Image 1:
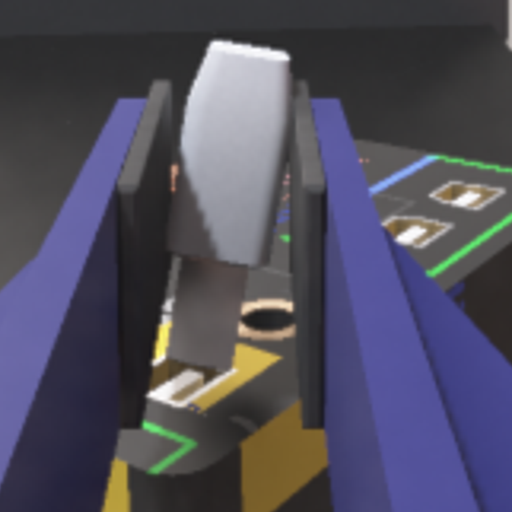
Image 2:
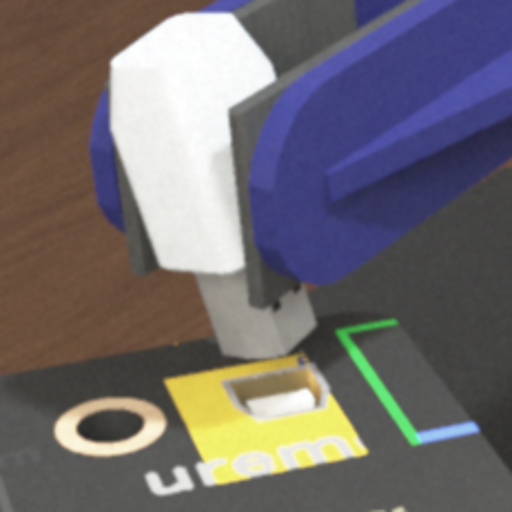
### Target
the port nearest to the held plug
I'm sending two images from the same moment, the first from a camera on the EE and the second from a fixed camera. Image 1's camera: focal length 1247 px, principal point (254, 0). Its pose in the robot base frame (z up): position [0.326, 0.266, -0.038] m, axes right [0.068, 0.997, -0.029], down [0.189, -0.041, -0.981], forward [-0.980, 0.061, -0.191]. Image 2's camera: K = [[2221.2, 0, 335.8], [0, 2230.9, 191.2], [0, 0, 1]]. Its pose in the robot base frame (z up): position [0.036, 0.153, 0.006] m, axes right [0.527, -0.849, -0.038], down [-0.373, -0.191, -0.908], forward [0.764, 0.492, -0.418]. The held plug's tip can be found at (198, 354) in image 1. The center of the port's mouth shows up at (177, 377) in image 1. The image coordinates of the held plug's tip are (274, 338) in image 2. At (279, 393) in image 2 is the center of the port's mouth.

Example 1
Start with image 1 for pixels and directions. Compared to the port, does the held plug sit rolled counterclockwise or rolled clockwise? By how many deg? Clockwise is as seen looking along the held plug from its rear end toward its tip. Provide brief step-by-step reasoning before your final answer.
Across its tip, its midline runs from (165, 349) to (231, 360)
Matched to the port, that would run from (173, 344) to (225, 365)
So it's rolled about 37° counterclockwise
=> Counterclockwise, 37 degrees
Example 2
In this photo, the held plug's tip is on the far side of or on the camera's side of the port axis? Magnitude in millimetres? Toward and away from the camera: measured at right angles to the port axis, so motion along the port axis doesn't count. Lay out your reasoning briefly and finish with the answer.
Image 1: tip at (198, 354), port at (177, 377)
Image 2: tip at (274, 338), port at (279, 393)
Let g be the gap along the axis, d the offset away from image 1's camera, and s the offset to the right in image 1
s ≈ 2.5 mm
In image 1 it looks 2.2 mm out along the axis: 0.89 g + 0.46 d = 2.2
In image 2 it looks 5.6 mm out along the axis: 0.87 g - 0.41 d + 0.28 s = 5.6
Solving: g = 4.1 mm, d = -3.2 mm
=> Camera's side, 3.2 mm
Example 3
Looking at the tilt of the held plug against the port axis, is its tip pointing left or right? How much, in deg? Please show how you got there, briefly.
Tip at (198, 354)
30 mm back along its center line: (244, 84)
If it were straight, that would be at (188, 88)
The difference has a component of 57.2 px right
At about 9.41 px/mm, that's 57.2 / 9.41 = 6.1 mm
Its rear end leans asin(6.1 / 30) = 12° that way, so its tip points left
=> Left, 12 degrees
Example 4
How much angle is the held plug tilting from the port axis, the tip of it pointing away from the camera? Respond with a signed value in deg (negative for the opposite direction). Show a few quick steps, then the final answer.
If it were straight, the held plug would be seen about 63° from end-on
It's seen about 71° from end-on
Its rear end leans 71 - 63 = 8° away from the camera, so its tip points towards the camera
=> -8
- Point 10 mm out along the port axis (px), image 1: (173, 293)
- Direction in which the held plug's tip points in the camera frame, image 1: [-0.16, 0.99, 0.04]
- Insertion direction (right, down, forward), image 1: [0.03, 0.98, 0.19]
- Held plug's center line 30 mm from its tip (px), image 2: (184, 74)
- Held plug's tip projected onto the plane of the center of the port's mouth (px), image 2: (276, 374)
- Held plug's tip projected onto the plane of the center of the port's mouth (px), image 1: (200, 389)
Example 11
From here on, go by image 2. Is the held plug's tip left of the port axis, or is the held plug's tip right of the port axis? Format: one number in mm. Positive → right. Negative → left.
-0.3
